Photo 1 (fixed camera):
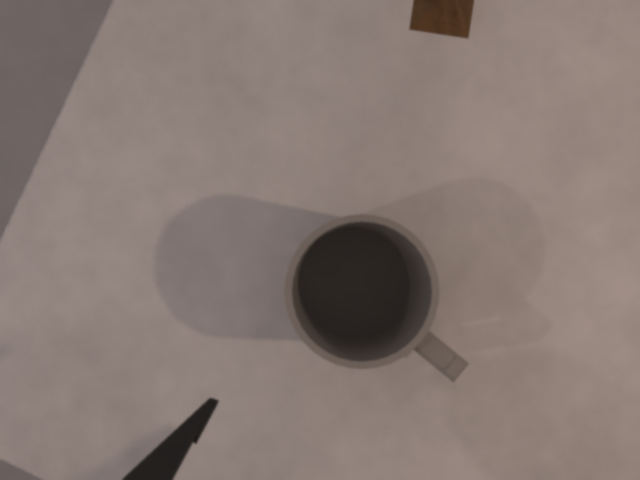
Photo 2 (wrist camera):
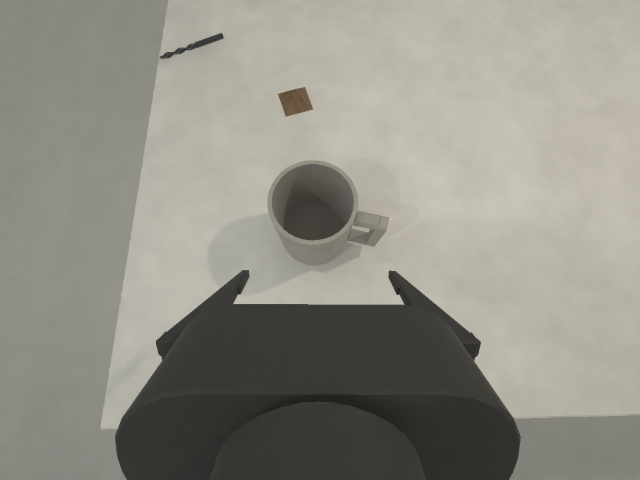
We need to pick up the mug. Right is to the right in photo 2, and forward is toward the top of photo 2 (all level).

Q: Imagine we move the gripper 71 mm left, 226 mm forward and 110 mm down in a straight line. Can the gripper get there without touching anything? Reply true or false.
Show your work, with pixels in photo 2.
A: Path of the gripper's tip: [318, 273] to [258, 94]
Height above the table: 133 mm to 23 mm
After 106 mm, a finger hits the mug at [336, 171].
Answer: false
